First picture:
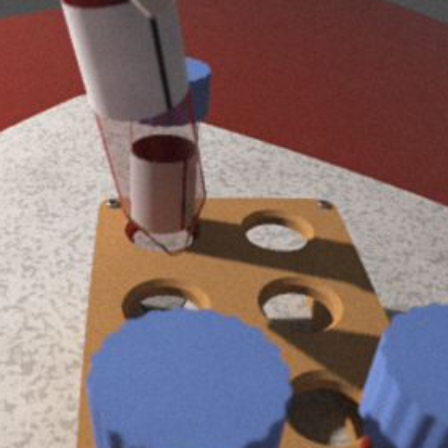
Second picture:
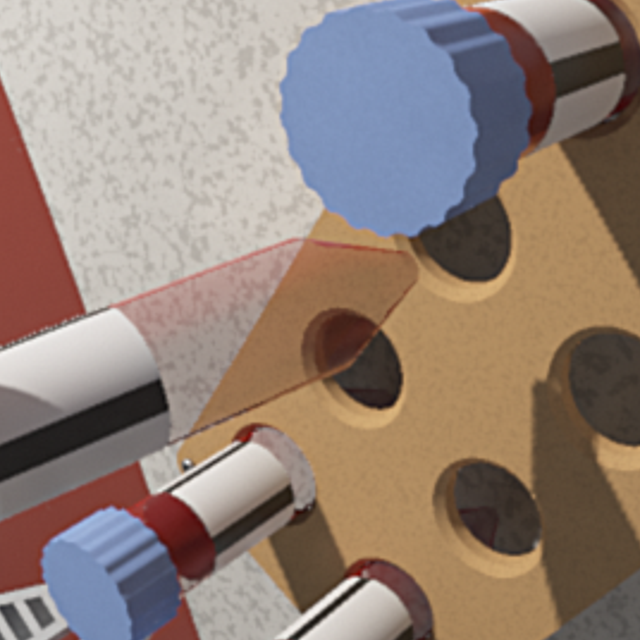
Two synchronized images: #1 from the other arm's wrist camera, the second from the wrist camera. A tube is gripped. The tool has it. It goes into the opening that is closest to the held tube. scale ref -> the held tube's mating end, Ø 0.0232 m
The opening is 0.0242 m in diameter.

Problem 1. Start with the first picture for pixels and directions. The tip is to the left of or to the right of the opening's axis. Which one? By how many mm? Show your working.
Tip at (175, 248), opening at (166, 305)
Gap along the axis ≈ 20.9 mm
Pushed straight in, it lands at (174, 302)
Its miss has a component of 8.2 px right
Scale that way ≈ 3.16 px/mm
Offset = 8.2 / 3.16 = 2.6 mm
Answer: 2.6 mm right

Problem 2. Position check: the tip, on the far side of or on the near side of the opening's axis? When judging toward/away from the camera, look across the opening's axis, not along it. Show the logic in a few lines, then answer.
The first picture: tip at (175, 248), opening at (166, 305)
The second picture: tip at (408, 267), opening at (451, 231)
Let g be the gap along the axis, d the offset away from the first picture's camera, and s the offset to the right in the first picture
s ≈ 2.6 mm
In the first picture it looks 16.9 mm out along the axis: 0.76 g + 0.65 d - 0.01 s = 16.9
In the second picture it looks 9.8 mm out along the axis: 0.57 g - 0.78 d - 0.27 s = 9.8
Solving: g = 20.8 mm, d = 1.7 mm
Answer: Far side

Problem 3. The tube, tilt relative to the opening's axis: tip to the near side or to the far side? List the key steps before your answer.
If it were straight, the tube would be seen about 55° from end-on
It's seen about 43° from end-on
Its back end leans 55 - 43 = 12° to the near side, so its tip points to the far side
Answer: Far side

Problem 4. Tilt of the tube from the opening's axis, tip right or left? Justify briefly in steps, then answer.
Tip at (175, 248)
50 mm back along its center line: (143, 111)
If it were straight, that would be at (180, 88)
The difference has a component of 35.5 px left
At about 4.08 px/mm, that's 35.5 / 4.08 = 8.7 mm
Its back end leans asin(8.7 / 50) = 10° that way, so its tip points right
Answer: Right
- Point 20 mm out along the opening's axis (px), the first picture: (166, 254)
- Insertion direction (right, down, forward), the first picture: [-0.07, 0.76, 0.65]
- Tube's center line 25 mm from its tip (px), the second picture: (295, 312)
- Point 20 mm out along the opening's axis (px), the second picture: (396, 261)
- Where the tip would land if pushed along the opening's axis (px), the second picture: (465, 235)
